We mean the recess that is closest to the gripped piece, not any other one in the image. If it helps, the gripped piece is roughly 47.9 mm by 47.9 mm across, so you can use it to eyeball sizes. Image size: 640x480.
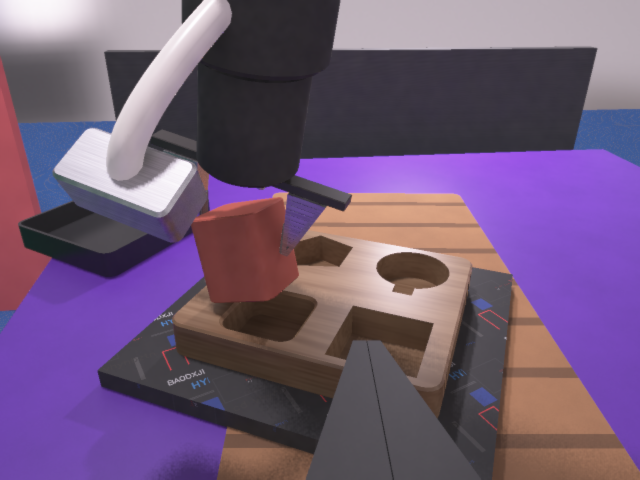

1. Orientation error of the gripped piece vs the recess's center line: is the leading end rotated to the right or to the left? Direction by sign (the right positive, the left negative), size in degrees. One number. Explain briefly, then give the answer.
Leading end at (256, 288)
50 mm back along its center line: (239, 215)
If it were straight, that would be at (252, 219)
The difference has a component of 13.5 px to the left
At about 1.61 px/mm, that's 13.5 / 1.61 = 8.4 mm
Its tail end leans asin(8.4 / 50) = 10° that way, so its leading end points to the right
So: 10

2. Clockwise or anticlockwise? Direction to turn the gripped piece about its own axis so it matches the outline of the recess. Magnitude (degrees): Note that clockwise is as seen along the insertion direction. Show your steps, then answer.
Across its leading end, its midline runs from (227, 289) to (287, 286)
Matched to the recess, that would run from (227, 289) to (287, 286)
So it's rolled about 0°
So: 0°

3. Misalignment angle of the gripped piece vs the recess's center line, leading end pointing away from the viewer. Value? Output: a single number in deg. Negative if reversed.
-14

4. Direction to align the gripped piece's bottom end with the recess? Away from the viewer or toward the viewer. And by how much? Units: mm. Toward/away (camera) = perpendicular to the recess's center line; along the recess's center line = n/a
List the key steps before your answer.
Leading end at (256, 288), recess at (269, 311)
Gap along the axis ≈ 9.7 mm
Pushed straight in, it lands at (256, 300)
Its miss has a component of 11.7 px away from the viewer
Scale that way ≈ 0.86 px/mm
Offset = 11.7 / 0.86 = 13.6 mm
So: Toward, 13.6 mm
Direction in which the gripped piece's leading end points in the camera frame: [0.19, 0.95, 0.24]
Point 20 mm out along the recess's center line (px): (268, 285)
